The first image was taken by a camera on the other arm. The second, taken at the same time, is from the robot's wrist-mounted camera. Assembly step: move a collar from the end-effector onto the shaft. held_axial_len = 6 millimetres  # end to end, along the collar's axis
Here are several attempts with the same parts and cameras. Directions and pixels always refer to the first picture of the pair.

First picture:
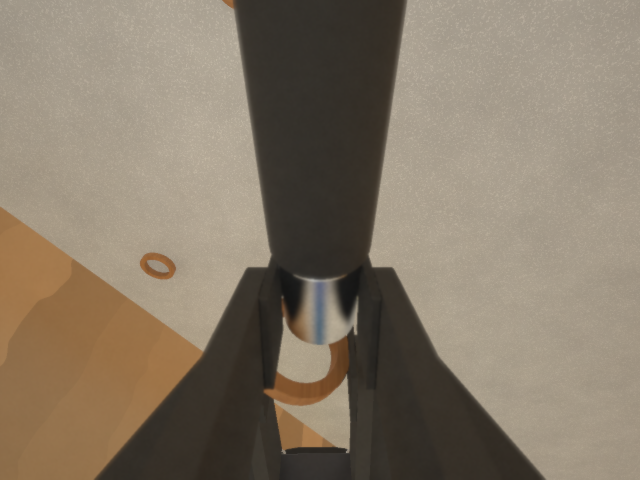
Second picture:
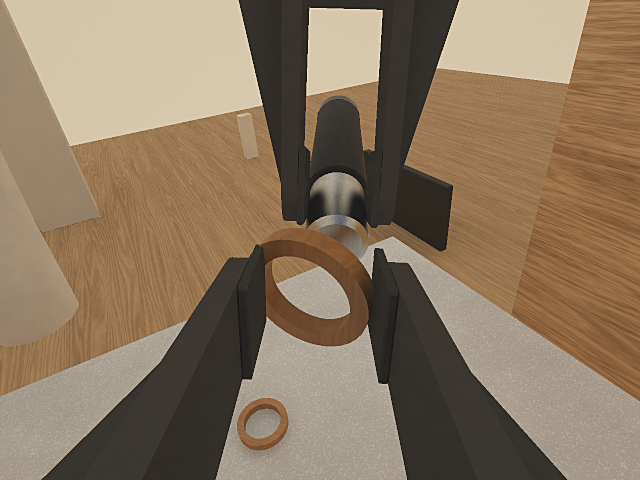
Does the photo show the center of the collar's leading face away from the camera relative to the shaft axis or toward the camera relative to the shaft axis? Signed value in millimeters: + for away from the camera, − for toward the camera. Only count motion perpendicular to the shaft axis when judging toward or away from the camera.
+0.6
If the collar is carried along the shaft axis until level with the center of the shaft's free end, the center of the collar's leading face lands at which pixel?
x=299, y=315

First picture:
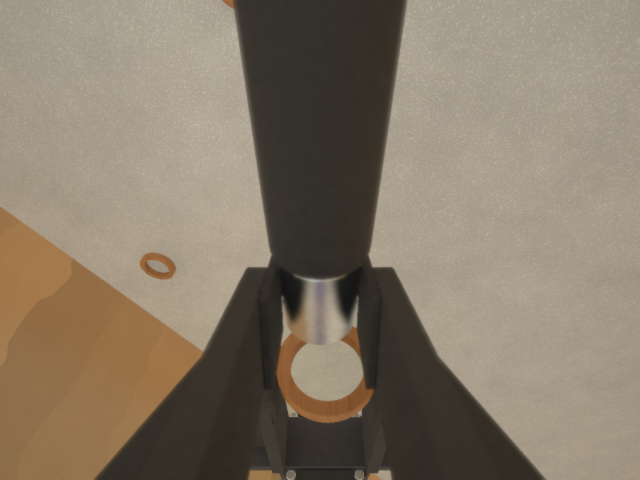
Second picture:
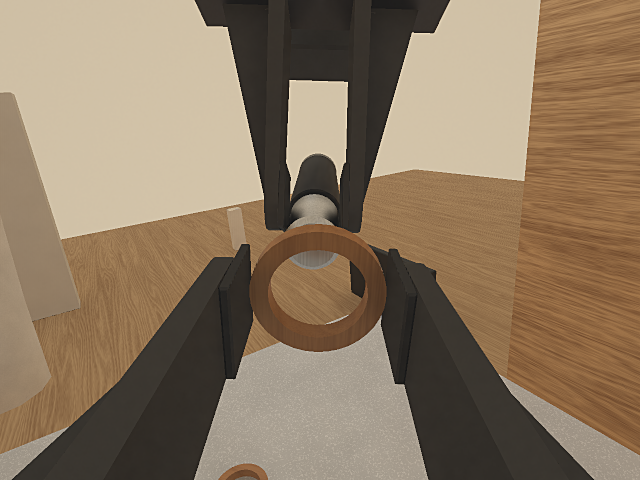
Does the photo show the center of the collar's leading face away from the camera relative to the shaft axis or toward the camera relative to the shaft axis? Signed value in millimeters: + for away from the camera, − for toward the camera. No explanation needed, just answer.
-0.7
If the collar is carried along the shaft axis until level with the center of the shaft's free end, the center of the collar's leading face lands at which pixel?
x=328, y=318
